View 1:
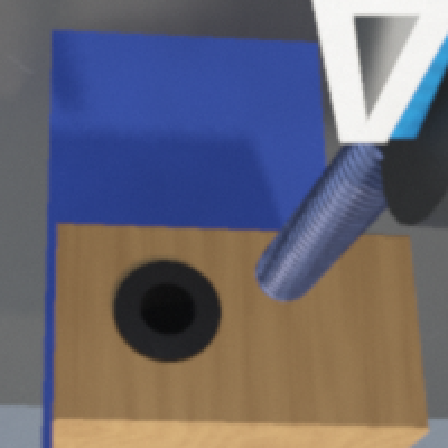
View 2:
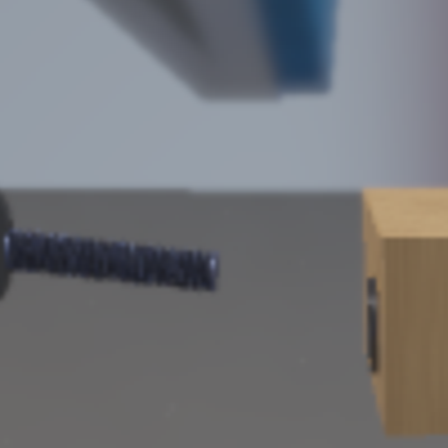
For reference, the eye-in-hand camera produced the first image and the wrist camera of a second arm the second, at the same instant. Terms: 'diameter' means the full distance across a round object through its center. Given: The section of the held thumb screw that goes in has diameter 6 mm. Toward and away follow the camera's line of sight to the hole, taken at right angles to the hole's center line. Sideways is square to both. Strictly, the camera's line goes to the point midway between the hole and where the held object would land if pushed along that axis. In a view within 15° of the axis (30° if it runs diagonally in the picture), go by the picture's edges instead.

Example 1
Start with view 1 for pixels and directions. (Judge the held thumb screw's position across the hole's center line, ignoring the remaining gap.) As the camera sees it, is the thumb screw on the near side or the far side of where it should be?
the near side

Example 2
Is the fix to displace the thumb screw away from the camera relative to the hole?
Yes

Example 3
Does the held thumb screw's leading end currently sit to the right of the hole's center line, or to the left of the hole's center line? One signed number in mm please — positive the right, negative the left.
10

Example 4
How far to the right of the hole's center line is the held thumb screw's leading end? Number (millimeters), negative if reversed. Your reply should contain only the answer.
10

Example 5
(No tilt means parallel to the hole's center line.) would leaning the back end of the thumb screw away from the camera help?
yes

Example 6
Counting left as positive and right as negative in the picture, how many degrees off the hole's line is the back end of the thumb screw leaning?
-6°

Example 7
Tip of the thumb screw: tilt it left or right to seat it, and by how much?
Right by 6°
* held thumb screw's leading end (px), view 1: (283, 274)
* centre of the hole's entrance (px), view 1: (167, 308)
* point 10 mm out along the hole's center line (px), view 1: (178, 270)
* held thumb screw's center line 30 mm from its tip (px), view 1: (416, 116)
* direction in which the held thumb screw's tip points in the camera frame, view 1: [-0.14, 0.19, 0.97]
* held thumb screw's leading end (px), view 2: (216, 272)
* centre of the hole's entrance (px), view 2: (369, 325)
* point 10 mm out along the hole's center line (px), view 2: (295, 326)
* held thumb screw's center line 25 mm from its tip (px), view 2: (31, 252)
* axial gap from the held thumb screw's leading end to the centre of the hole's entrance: 20 mm
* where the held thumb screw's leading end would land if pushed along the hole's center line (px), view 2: (364, 272)
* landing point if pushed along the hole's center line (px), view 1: (243, 353)
